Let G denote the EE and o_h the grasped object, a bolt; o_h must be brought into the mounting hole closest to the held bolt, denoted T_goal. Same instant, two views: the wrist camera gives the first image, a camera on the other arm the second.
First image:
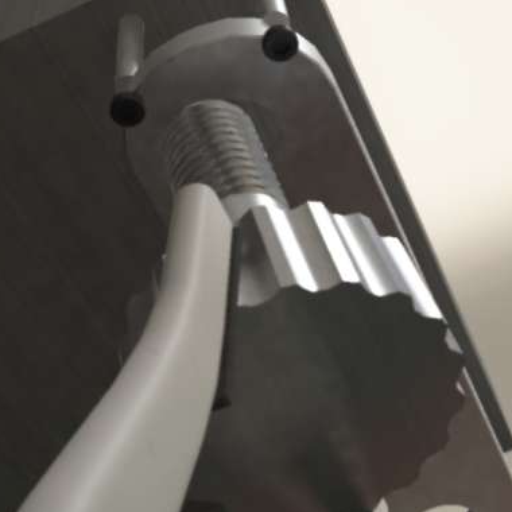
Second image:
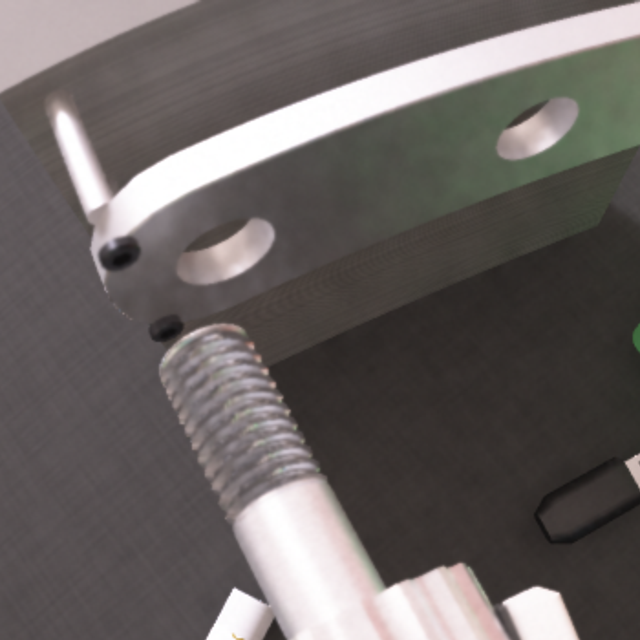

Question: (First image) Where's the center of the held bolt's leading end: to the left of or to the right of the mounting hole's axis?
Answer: Left
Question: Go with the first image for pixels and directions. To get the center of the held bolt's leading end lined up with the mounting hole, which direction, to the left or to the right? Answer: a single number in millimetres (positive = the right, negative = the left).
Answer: 5
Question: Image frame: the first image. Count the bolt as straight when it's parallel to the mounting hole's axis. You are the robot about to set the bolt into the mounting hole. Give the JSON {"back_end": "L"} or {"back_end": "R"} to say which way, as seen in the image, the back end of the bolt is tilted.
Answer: {"back_end": "R"}
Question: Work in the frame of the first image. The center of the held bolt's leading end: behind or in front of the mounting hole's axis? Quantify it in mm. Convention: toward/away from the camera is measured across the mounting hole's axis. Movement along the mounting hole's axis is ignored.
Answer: 9 mm in front
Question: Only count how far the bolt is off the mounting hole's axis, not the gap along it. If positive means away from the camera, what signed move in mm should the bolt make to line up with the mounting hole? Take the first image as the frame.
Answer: +9 mm
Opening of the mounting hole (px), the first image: [237, 142]
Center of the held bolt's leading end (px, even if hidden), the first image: [208, 141]
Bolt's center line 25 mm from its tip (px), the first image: [237, 225]
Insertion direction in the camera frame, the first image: [-0.11, -0.53, 0.84]
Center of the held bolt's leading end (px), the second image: [202, 354]
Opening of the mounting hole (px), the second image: [226, 252]
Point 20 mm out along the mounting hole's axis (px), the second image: [275, 352]
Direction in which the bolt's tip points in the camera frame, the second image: [-0.46, -0.85, 0.26]
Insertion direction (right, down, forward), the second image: [-0.44, -0.89, 0.15]
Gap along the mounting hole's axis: 14 mm
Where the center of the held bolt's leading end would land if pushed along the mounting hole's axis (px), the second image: [170, 284]
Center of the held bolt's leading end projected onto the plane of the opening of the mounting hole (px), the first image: [204, 99]
